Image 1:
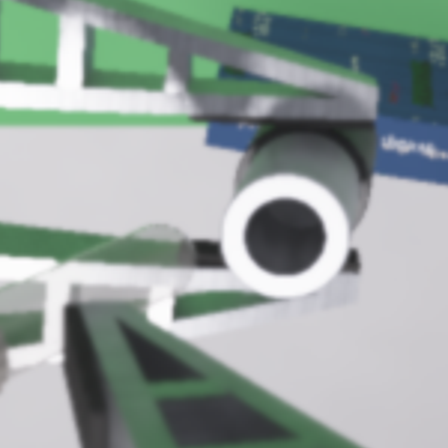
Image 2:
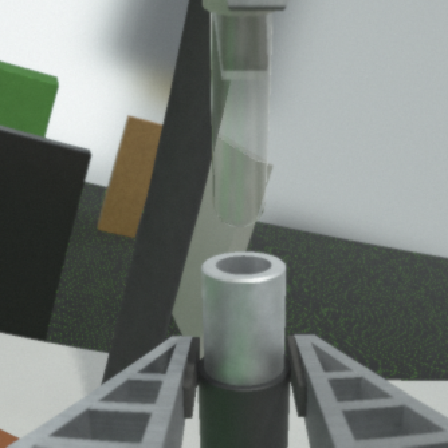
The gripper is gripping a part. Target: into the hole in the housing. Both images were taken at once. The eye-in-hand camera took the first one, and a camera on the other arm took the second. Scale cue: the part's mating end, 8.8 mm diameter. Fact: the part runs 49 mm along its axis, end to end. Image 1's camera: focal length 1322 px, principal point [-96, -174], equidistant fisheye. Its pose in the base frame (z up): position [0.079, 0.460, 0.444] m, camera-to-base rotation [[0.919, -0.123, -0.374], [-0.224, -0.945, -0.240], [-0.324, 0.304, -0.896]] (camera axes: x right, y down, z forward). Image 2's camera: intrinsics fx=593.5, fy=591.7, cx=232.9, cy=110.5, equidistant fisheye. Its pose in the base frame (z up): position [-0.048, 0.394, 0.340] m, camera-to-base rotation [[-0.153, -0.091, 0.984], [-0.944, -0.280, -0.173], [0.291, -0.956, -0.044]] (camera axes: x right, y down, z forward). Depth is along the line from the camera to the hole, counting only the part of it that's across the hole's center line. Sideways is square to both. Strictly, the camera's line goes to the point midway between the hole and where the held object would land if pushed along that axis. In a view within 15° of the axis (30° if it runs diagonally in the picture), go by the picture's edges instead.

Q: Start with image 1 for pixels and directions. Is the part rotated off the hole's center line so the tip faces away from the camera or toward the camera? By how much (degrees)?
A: 8° toward

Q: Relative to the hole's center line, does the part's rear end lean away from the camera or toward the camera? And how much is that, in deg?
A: 8° away

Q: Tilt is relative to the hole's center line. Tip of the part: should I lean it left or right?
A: Left.
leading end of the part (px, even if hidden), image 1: [177, 251]
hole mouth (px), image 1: [284, 237]
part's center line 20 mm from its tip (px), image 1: [76, 300]
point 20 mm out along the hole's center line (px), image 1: [265, 291]
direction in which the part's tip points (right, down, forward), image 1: [0.69, -0.01, 0.73]
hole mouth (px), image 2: [243, 264]
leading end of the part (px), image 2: [238, 221]
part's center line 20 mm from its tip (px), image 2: [240, 117]
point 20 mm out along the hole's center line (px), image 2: [243, 164]
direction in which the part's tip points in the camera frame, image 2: [-0.01, 0.89, 0.45]
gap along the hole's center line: 12.1 mm
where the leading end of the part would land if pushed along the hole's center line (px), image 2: [239, 287]
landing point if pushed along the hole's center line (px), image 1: [195, 222]
